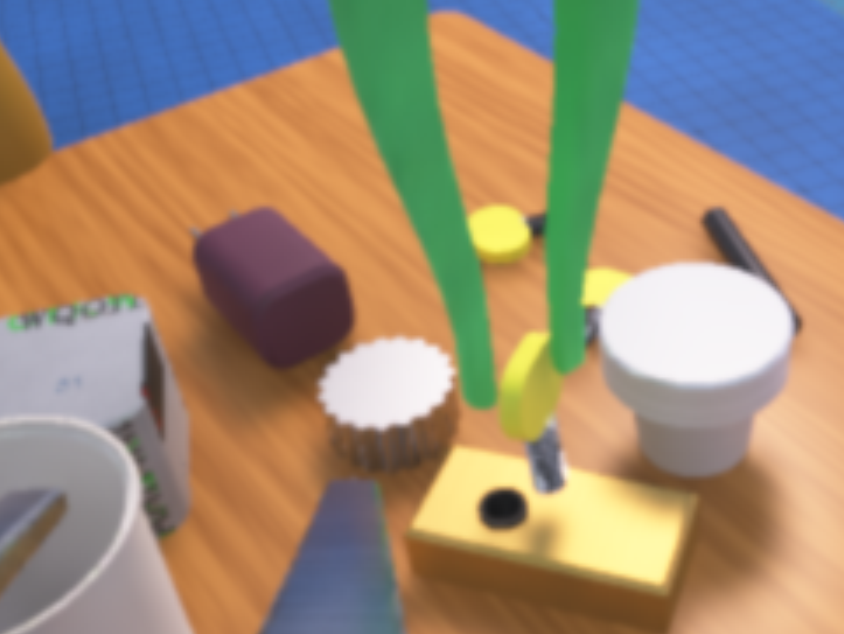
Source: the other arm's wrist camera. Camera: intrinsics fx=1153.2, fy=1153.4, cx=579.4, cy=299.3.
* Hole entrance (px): (502, 505)

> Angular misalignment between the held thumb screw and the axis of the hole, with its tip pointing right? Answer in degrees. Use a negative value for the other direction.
3

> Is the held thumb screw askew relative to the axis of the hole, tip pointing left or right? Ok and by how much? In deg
Right, 3°
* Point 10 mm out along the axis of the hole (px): (498, 474)
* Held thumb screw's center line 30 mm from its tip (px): (530, 374)
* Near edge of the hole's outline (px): (504, 520)
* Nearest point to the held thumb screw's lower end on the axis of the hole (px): (500, 489)
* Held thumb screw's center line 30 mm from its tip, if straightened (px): (539, 382)
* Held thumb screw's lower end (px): (550, 484)
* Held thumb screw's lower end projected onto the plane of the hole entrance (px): (551, 500)

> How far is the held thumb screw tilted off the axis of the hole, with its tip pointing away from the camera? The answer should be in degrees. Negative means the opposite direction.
-6

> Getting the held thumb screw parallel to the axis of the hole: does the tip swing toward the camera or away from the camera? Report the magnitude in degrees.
Away, 6°

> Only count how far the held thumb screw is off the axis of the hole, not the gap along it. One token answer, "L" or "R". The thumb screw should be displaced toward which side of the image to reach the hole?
L

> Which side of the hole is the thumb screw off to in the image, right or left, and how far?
Right, 10.8 mm
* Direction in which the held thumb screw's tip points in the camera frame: [0.12, 0.84, 0.54]
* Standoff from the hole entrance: 5.1 mm
